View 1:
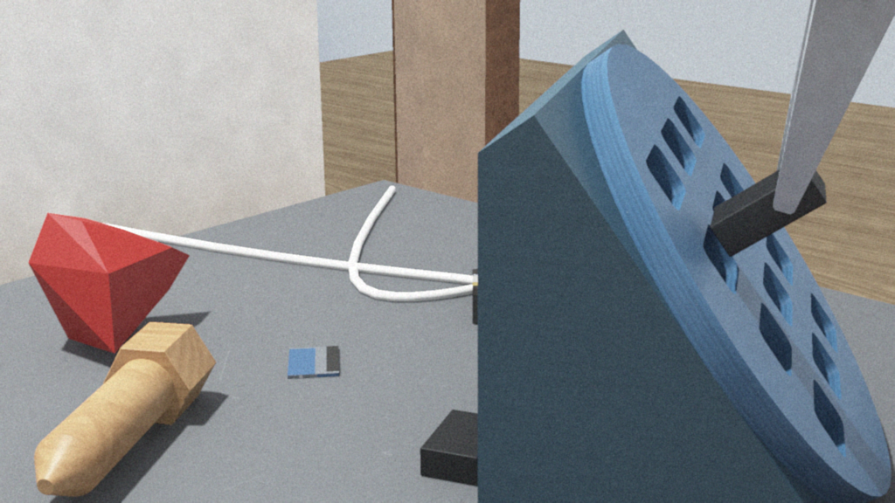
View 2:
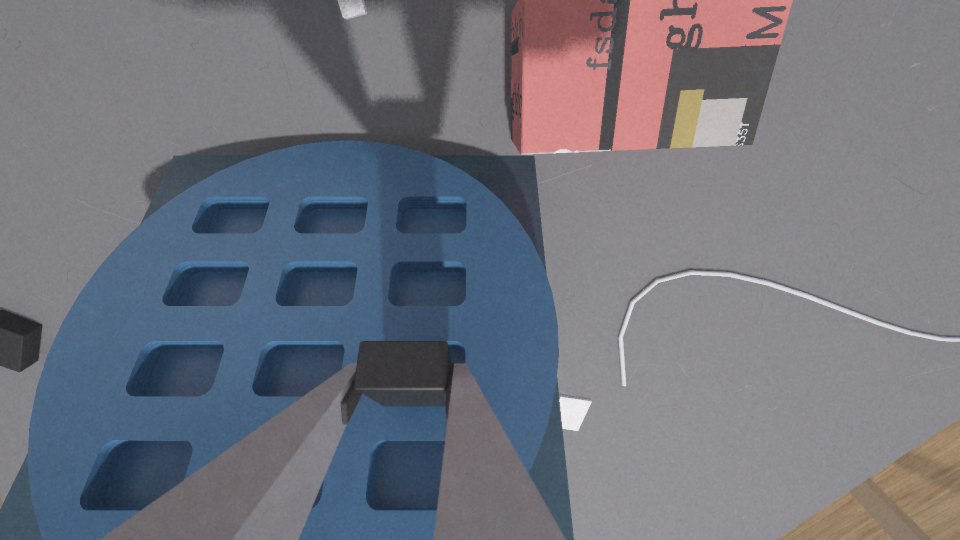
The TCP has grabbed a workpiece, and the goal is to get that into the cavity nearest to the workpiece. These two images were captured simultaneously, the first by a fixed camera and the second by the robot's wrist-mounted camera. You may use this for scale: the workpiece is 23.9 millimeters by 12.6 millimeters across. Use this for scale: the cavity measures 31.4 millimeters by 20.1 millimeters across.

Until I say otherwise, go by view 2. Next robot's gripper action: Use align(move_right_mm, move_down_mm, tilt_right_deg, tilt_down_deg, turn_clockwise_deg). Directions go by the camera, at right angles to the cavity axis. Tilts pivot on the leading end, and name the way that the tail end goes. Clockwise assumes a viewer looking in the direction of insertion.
align(0.2, -7.8, 0, 0, 0)
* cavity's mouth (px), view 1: (721, 258)
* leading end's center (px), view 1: (721, 232)
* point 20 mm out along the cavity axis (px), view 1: (773, 228)
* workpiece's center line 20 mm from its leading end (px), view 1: (773, 202)
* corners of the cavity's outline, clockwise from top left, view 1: (708, 221), (739, 267), (735, 297), (701, 248)
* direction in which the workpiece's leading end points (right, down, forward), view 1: [-0.77, 0.49, 0.40]
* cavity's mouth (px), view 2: (422, 367)
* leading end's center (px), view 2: (418, 387)
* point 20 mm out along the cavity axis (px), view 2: (415, 354)
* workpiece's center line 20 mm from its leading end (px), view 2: (410, 376)
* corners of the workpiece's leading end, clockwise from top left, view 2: (386, 368), (453, 368), (452, 406), (382, 406)
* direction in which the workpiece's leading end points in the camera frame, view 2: [0.00, 0.46, 0.89]
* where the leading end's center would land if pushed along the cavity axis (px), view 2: (420, 389)
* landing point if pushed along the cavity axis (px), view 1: (709, 239)
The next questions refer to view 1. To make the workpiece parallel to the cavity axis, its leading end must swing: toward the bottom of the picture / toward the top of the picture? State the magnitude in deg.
0 deg
